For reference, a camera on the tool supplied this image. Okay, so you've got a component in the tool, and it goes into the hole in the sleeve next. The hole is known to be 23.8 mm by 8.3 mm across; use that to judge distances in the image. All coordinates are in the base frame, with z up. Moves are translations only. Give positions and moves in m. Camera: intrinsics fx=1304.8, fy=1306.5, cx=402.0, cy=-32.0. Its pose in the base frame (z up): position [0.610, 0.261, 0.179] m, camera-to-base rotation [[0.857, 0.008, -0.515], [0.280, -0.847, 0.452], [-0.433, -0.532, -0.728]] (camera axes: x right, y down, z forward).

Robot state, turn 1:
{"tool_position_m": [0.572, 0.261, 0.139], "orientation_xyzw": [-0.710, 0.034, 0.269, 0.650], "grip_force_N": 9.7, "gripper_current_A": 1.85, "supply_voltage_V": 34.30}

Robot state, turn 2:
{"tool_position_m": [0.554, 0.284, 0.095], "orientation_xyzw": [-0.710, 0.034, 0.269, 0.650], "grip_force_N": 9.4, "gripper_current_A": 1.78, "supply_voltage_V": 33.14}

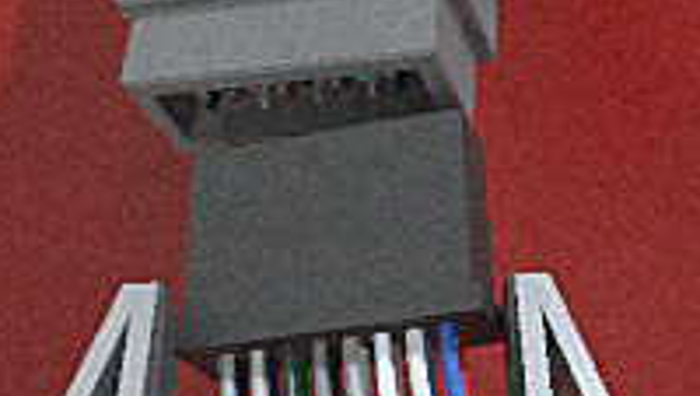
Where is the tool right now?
[0.554, 0.284, 0.095]
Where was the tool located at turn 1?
[0.572, 0.261, 0.139]
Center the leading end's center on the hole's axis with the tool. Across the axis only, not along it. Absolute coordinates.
[0.550, 0.283, 0.096]
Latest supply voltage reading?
33.14 V
